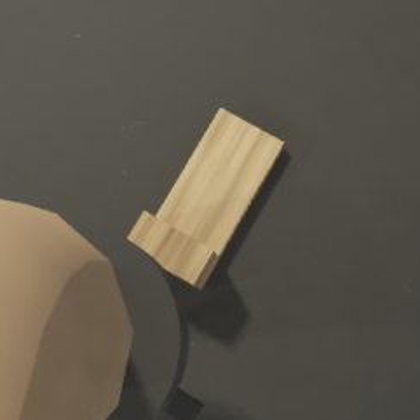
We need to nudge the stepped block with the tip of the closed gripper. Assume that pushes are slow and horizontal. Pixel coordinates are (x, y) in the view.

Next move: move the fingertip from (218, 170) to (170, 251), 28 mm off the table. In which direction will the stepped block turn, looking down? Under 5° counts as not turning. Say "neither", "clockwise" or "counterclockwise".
neither
